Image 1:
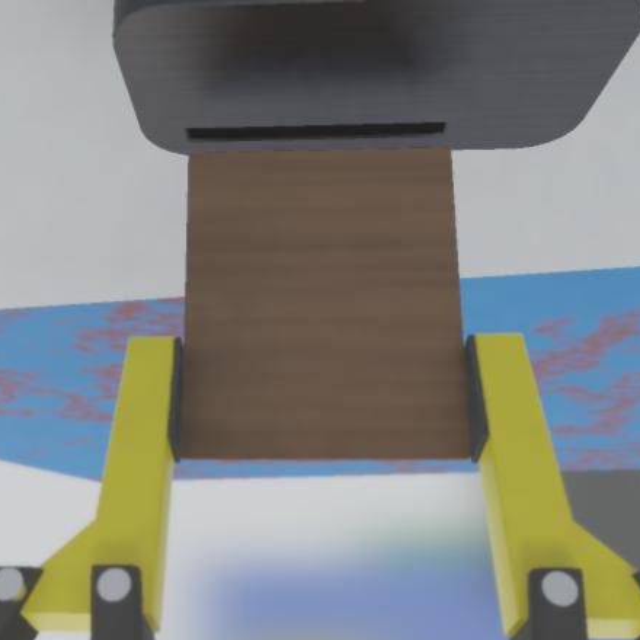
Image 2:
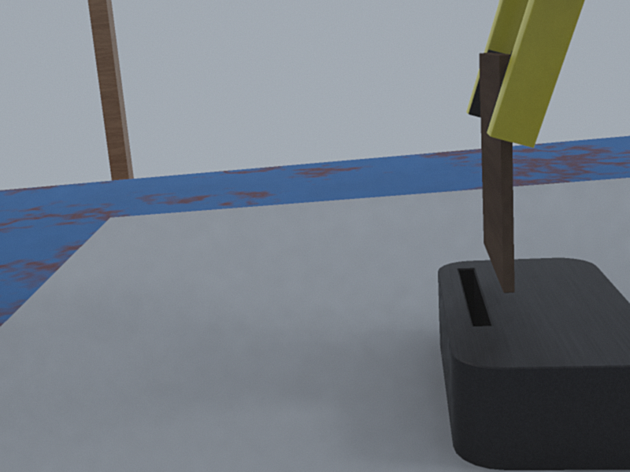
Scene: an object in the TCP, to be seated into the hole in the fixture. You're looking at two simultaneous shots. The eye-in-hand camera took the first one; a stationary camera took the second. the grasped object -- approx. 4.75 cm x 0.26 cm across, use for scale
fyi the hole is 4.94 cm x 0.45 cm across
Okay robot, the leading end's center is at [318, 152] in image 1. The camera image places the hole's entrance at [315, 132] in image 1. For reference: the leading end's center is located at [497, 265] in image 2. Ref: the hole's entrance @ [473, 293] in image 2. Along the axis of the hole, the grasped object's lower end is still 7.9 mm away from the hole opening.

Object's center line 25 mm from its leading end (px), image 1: [320, 282]
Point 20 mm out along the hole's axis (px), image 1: [317, 228]
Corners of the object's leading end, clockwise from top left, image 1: [188, 152], [451, 146], [448, 153], [189, 159]
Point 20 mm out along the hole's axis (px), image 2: [472, 223]
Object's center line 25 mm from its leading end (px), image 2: [495, 174]
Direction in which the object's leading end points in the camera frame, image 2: [0.08, 0.97, 0.24]
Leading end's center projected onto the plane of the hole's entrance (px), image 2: [497, 293]
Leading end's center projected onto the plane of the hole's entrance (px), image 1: [317, 114]
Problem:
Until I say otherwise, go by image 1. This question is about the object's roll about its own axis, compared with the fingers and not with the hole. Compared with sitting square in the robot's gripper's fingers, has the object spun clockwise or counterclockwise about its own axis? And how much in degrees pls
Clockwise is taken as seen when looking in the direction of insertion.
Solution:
0°
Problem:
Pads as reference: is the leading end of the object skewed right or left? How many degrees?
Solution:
0°
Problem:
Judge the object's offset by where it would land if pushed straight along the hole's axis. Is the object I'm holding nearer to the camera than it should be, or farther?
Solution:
It's nearer than it should be.
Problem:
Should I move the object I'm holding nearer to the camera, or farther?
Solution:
I should move it farther.
